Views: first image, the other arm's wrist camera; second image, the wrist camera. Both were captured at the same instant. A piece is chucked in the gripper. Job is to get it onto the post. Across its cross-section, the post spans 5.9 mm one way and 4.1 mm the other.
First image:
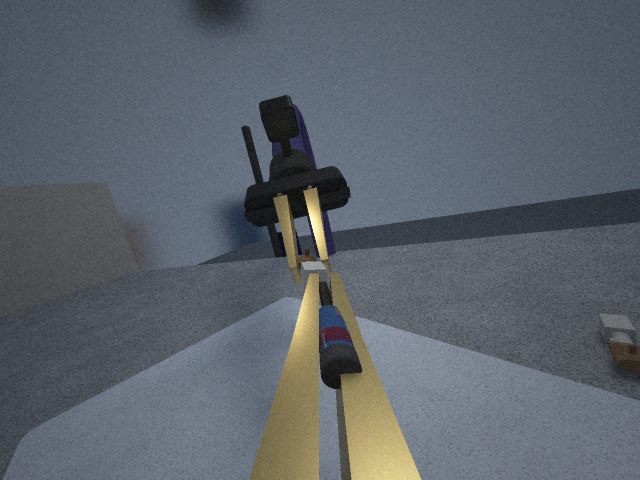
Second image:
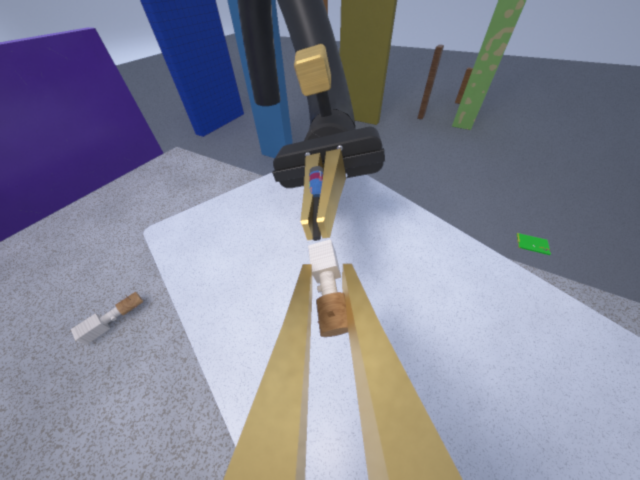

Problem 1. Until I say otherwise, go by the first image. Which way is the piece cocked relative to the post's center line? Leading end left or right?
right
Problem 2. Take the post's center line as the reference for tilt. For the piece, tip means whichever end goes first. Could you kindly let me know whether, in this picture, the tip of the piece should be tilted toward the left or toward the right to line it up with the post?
The tip should be tilted toward the left.
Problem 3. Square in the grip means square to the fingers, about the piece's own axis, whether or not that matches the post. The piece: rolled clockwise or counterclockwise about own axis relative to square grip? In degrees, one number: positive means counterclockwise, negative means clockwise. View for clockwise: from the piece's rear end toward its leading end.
15
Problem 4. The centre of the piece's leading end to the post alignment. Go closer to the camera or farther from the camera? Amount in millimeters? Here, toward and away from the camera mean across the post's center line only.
1 mm farther
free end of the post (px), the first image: [322, 284]
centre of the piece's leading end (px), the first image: [315, 279]
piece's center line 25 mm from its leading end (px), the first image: [310, 269]
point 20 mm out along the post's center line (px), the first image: [320, 274]
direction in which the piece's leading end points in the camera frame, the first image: [0.18, 0.16, -0.97]
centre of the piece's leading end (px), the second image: [322, 248]
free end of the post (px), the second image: [316, 238]
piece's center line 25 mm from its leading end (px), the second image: [327, 280]
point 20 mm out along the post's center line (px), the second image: [316, 262]
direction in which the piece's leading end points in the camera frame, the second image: [-0.12, -0.73, 0.67]
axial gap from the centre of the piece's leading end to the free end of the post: 10 mm
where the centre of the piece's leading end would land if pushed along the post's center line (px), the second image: [321, 237]
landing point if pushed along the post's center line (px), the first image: [316, 284]
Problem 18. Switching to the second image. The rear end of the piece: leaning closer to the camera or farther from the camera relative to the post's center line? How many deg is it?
1° closer
